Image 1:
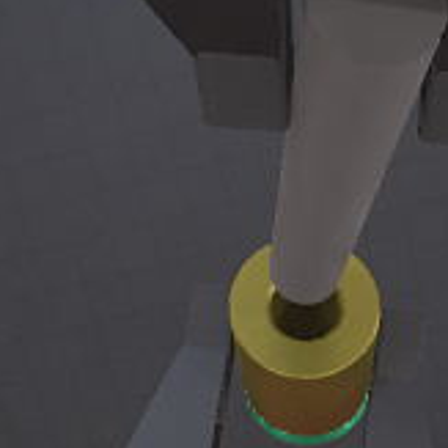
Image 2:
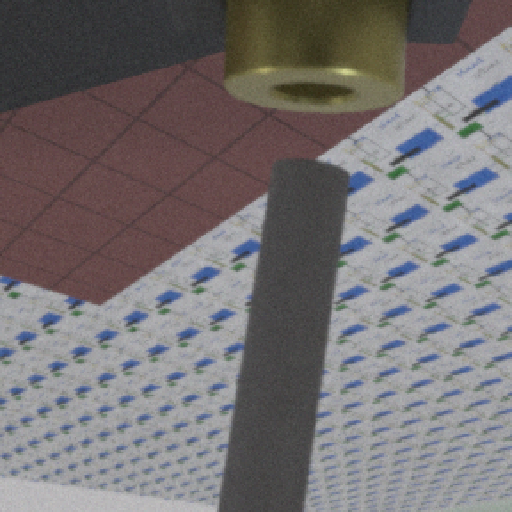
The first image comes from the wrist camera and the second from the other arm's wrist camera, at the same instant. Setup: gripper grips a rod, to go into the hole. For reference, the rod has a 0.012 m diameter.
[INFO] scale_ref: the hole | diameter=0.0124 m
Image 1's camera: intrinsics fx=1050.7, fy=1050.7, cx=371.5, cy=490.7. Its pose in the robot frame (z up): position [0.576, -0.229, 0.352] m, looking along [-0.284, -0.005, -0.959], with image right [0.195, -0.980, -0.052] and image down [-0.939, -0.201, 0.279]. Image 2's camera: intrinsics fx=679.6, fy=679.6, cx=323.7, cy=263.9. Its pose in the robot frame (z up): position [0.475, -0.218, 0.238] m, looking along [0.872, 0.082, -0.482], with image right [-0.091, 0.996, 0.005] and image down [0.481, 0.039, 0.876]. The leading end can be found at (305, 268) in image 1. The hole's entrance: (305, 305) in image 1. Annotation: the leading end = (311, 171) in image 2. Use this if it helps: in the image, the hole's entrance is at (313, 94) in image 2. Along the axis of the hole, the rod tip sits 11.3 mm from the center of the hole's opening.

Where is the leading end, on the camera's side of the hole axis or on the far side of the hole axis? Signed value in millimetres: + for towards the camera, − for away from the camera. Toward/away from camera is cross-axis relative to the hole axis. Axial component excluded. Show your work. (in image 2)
Image 2: leading end at (311, 171), hole at (313, 94)
Image 1: leading end at (305, 268), hole at (305, 305)
Let g be the gap along the axis, d the offset away from image 2's camera, and s the offset to the right in image 2
s ≈ 0.1 mm
In image 2 it looks 11.4 mm out along the axis: 0.97 g + 0.23 d = 11.4
In image 1 it looks 6.1 mm out along the axis: 0.39 g + 0.91 d + 0.16 s = 6.1
Solving: g = 11.3 mm, d = 1.8 mm
So: -1.8

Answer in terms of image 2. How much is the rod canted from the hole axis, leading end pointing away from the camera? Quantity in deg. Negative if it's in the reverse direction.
10
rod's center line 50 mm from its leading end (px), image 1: (333, 161)
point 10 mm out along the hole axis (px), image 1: (304, 281)
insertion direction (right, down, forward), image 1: [-0.05, 0.22, 0.97]
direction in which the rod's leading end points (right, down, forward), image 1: [-0.13, 0.04, 0.99]
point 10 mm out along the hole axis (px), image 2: (311, 161)
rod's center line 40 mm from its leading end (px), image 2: (271, 439)
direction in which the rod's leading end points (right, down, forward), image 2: [0.14, -0.98, 0.16]
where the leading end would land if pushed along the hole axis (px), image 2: (314, 97)
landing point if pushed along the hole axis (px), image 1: (305, 295)

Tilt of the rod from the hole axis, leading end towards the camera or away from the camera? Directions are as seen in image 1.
away

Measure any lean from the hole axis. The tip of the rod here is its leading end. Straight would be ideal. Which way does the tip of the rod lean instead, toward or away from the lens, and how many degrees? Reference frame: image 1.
Away from the lens, 11°
